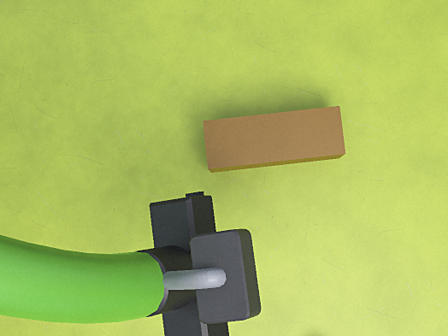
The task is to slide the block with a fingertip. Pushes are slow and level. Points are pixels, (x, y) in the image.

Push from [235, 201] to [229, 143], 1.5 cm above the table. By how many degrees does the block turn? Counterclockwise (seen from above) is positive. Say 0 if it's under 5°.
-26
